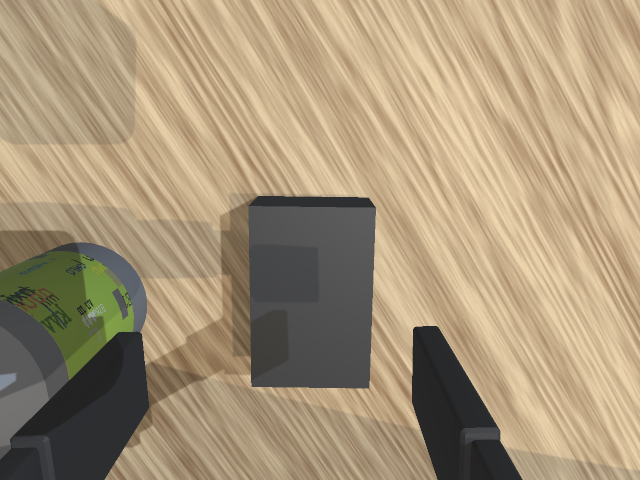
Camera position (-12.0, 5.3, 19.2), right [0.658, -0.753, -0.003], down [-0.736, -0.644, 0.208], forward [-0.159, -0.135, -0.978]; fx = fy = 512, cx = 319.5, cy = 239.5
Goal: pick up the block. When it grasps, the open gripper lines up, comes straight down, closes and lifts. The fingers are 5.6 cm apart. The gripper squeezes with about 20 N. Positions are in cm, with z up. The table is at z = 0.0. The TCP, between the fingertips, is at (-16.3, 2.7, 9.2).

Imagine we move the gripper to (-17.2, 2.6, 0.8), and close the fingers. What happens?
A finger hits the block on the way in.

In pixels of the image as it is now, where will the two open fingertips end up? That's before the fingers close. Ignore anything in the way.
(208, 286) and (358, 283)

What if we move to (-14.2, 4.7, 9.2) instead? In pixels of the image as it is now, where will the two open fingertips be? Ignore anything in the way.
(129, 236) and (410, 230)

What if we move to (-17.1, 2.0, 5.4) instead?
(192, 345) and (386, 341)

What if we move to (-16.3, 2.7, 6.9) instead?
(177, 328) and (395, 323)

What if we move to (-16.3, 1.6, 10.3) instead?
(172, 430) and (463, 425)

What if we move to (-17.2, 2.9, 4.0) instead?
(180, 311) and (359, 307)

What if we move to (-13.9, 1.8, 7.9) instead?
(261, 296) and (503, 292)
